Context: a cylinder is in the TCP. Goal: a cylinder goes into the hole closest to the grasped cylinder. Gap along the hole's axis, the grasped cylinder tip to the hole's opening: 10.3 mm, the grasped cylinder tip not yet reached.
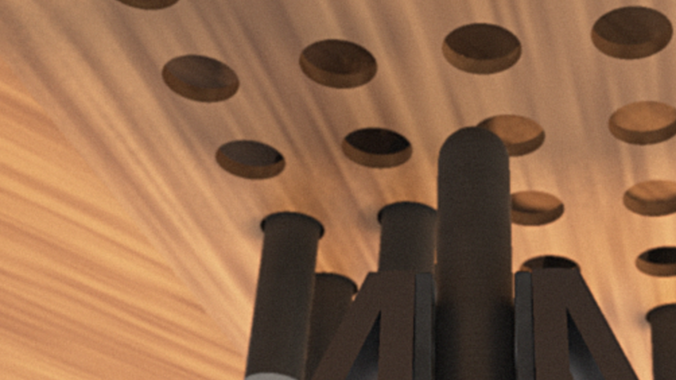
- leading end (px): (473, 134)
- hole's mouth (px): (481, 49)
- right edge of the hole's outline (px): (521, 51)
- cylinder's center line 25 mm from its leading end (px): (475, 367)
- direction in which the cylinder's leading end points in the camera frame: [-0.01, -0.83, 0.55]
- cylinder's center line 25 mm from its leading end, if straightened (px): (463, 372)
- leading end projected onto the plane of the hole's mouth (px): (476, 49)
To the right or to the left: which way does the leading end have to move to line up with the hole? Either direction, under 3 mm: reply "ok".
ok
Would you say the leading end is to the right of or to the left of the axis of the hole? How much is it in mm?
0 mm
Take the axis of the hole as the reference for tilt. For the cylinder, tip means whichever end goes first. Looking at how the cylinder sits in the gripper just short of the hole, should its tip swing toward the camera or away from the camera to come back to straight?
Its tip should swing 2° toward the camera.
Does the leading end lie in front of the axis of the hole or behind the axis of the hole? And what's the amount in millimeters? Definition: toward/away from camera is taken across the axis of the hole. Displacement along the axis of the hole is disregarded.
0 mm
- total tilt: 3°
